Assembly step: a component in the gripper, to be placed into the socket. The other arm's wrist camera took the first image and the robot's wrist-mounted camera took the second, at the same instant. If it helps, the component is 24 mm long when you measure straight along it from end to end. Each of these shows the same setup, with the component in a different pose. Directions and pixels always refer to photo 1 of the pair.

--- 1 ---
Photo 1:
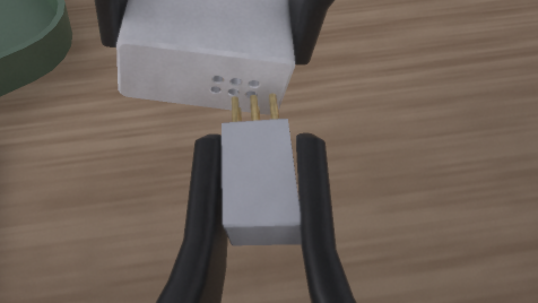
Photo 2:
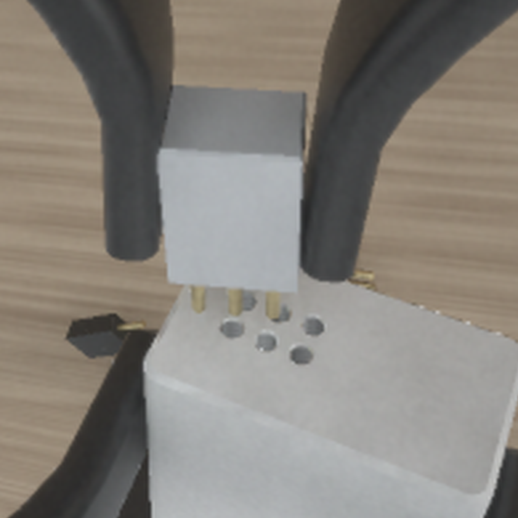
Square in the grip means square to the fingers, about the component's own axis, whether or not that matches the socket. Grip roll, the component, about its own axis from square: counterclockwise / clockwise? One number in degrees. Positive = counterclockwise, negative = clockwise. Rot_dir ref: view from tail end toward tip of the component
-1
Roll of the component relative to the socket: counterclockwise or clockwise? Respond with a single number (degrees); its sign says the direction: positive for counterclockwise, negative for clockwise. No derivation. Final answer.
17
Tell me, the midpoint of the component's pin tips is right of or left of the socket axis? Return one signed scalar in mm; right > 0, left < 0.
4
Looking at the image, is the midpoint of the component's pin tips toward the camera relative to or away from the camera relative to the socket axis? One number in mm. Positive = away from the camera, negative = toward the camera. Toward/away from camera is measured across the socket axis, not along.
1
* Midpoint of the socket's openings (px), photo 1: (234, 87)

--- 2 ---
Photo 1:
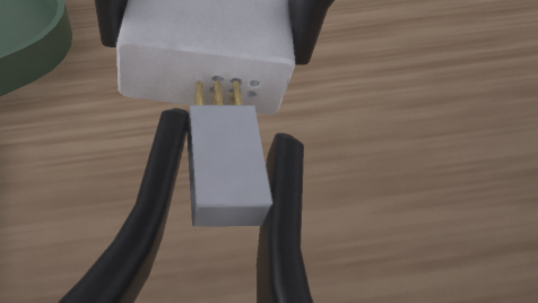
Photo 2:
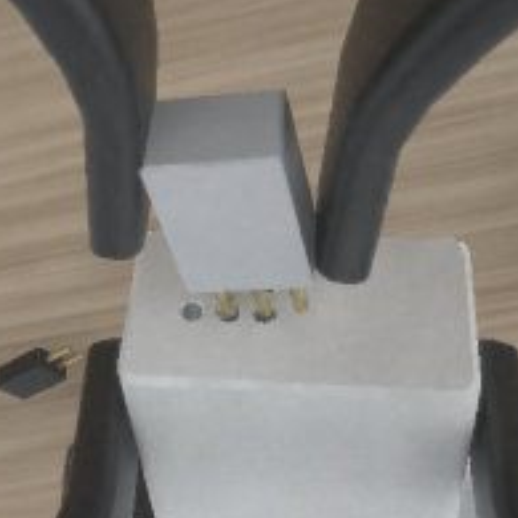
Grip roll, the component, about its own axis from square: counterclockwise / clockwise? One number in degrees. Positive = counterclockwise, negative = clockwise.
0
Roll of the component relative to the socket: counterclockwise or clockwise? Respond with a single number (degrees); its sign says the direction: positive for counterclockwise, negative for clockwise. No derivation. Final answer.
0
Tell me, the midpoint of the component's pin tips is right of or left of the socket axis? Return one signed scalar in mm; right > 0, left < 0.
-4
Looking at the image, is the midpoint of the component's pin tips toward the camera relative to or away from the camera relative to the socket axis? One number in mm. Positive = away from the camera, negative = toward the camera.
-1
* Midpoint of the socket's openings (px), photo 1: (234, 87)

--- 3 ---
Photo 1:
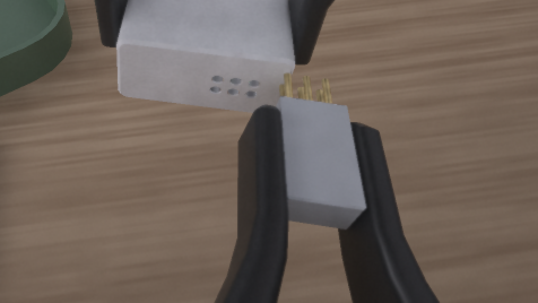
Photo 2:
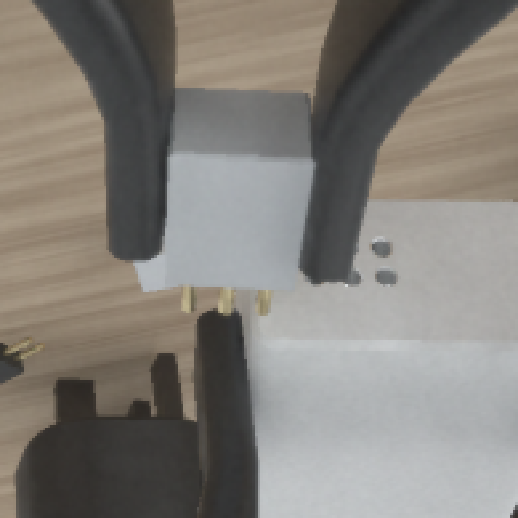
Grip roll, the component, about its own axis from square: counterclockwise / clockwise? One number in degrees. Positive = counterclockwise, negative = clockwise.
4
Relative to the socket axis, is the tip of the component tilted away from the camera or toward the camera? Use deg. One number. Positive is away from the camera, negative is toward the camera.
0
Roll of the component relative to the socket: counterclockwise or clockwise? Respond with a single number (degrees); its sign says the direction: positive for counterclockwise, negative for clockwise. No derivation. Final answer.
-2
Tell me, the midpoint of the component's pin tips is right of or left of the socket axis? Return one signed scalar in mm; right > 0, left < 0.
13
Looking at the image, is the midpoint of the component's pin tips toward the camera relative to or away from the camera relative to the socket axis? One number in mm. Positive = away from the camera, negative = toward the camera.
-1
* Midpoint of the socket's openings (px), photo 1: (234, 87)

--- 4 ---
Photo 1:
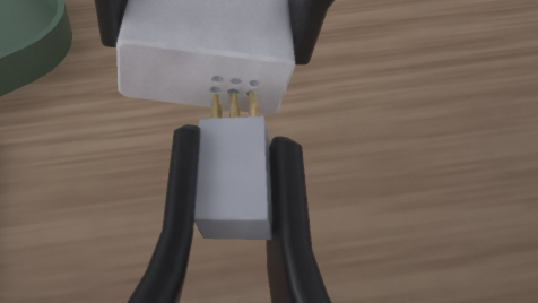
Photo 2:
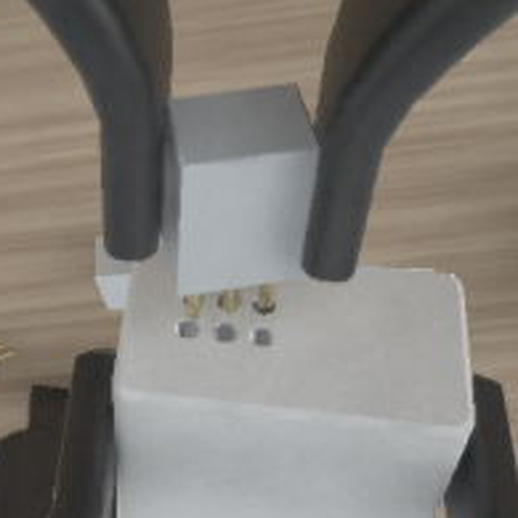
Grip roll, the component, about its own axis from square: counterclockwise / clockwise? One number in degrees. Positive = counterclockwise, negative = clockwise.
18
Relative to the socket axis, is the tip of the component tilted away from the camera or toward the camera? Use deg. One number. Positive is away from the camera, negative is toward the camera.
0
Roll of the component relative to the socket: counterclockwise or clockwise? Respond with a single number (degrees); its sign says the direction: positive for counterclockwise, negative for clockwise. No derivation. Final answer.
18
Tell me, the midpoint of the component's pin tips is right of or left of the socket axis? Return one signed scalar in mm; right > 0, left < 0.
0
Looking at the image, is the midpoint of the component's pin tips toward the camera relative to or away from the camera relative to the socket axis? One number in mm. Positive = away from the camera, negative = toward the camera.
1
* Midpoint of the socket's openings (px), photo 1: (234, 87)

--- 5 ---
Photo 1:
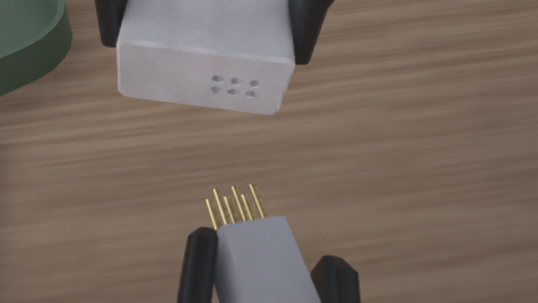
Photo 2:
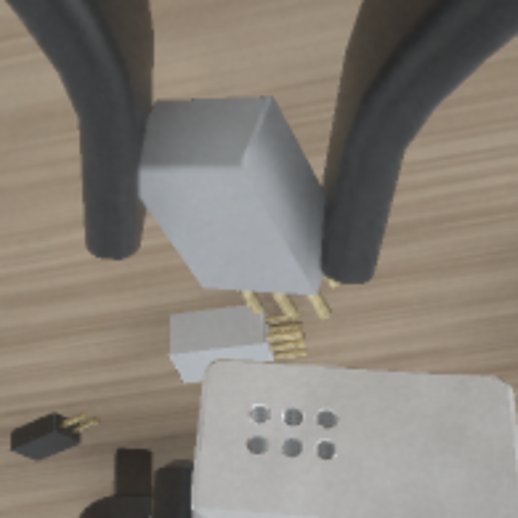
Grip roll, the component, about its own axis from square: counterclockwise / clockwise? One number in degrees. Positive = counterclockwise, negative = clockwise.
-15
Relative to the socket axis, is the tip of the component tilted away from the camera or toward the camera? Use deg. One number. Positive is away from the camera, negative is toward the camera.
-3
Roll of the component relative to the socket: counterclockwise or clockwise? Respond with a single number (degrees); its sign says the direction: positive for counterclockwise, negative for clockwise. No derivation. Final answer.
-15
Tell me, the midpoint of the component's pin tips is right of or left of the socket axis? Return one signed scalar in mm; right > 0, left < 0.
0
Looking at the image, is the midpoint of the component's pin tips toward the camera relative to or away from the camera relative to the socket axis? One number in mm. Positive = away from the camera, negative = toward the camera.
4
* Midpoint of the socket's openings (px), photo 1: (234, 87)
